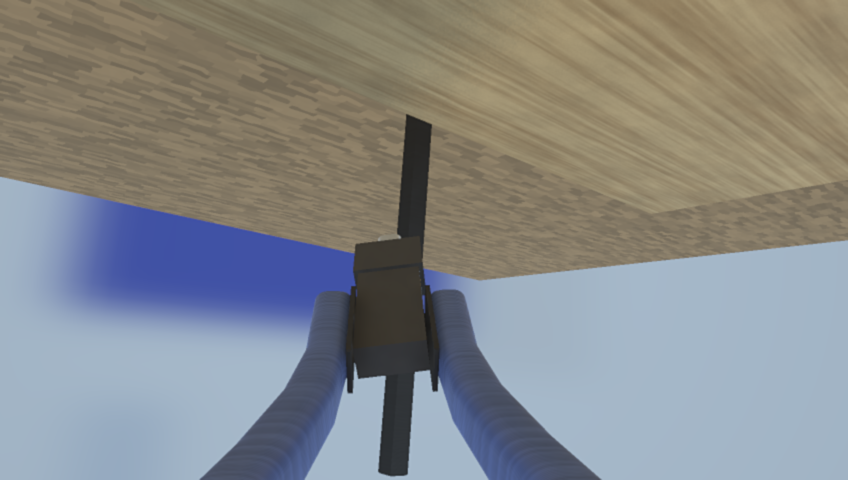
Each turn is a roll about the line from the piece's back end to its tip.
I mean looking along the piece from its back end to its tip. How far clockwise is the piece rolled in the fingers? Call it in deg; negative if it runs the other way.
-7

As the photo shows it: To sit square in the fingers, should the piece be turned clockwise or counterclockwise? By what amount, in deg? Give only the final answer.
clockwise, 7°

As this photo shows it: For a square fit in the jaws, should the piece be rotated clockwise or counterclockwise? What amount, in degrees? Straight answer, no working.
clockwise, 7°

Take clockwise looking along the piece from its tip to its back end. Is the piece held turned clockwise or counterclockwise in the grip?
clockwise
